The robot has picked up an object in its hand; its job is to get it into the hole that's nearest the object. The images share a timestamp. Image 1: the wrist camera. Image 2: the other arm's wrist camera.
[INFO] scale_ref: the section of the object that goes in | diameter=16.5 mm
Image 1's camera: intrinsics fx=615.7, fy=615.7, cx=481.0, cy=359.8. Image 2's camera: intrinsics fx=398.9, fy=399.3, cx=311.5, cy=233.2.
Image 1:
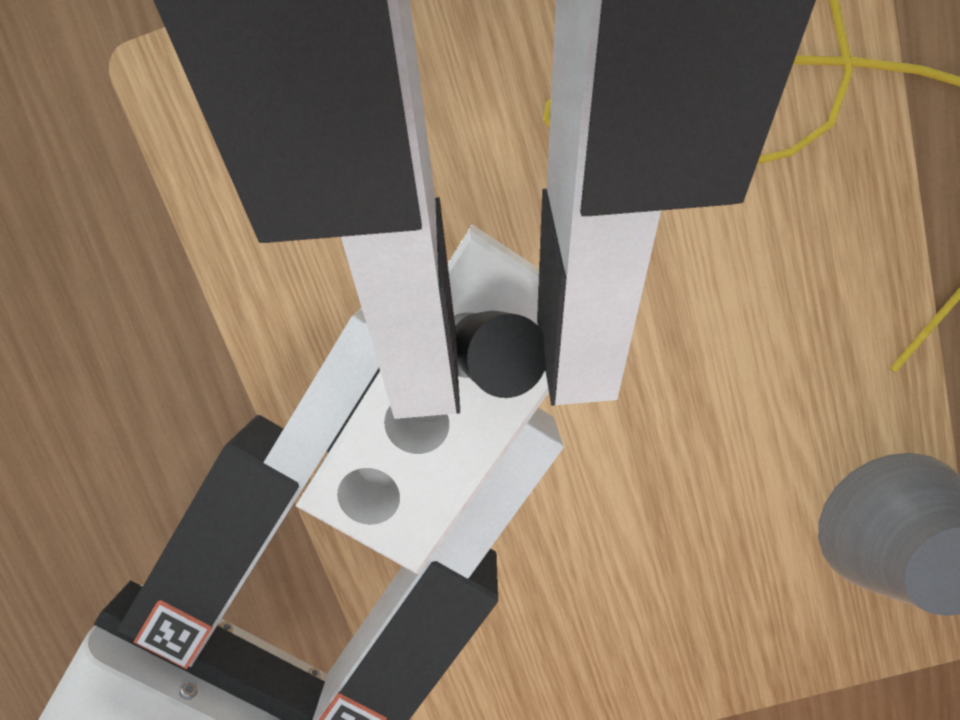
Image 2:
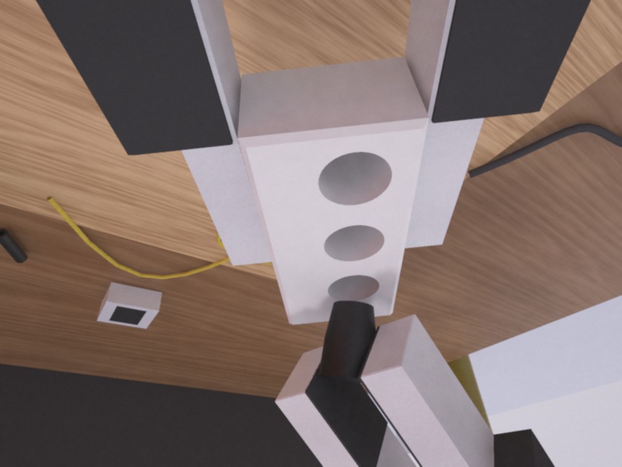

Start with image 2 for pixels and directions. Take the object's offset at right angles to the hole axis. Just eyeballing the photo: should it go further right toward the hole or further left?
It should go further right.
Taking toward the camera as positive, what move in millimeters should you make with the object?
3.2 mm
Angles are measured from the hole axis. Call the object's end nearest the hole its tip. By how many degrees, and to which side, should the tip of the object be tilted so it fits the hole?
13° to the left
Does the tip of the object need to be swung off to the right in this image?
No.
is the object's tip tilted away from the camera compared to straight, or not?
no
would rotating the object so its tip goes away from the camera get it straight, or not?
yes
